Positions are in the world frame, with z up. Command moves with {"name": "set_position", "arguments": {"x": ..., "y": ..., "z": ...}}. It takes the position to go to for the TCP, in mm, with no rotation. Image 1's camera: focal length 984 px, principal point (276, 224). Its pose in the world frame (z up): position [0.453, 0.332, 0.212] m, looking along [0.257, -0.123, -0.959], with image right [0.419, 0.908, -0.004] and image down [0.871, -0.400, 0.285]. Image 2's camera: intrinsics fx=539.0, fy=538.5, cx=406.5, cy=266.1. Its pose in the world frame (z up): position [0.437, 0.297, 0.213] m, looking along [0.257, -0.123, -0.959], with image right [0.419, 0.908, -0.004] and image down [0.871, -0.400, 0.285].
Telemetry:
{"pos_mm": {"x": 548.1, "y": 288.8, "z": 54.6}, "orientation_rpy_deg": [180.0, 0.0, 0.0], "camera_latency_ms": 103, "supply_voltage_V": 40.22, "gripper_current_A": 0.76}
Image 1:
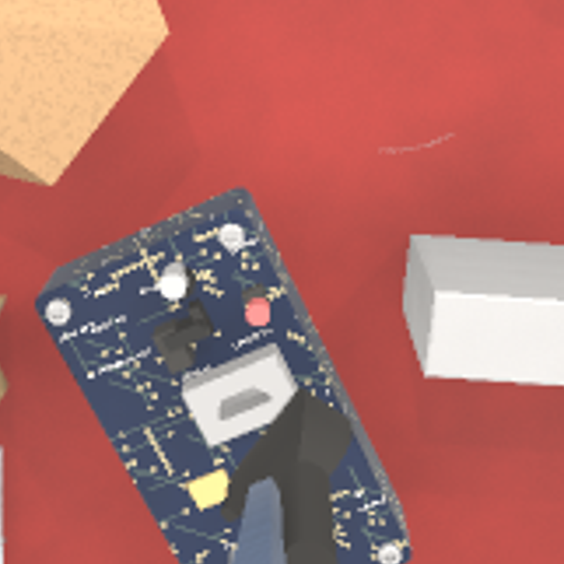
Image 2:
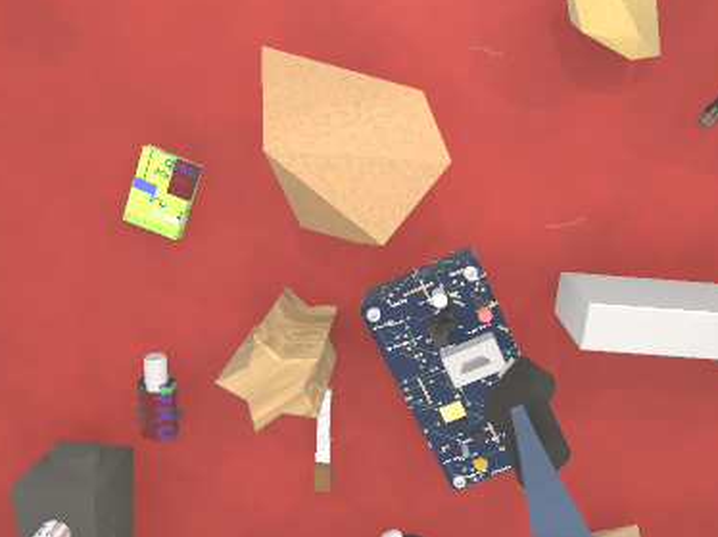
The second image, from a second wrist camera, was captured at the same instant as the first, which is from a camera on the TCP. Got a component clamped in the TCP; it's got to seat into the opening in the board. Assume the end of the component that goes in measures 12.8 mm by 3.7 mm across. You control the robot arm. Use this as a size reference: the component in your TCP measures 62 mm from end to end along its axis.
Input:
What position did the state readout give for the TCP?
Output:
{"x": 548.1, "y": 288.8, "z": 54.6}
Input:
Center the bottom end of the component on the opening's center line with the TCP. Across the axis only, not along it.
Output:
{"name": "set_position", "arguments": {"x": 550.1, "y": 275.7, "z": 54.6}}
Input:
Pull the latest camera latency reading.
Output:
103 ms
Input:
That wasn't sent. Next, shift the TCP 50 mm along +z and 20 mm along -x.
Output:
{"name": "set_position", "arguments": {"x": 528.1, "y": 288.8, "z": 104.6}}
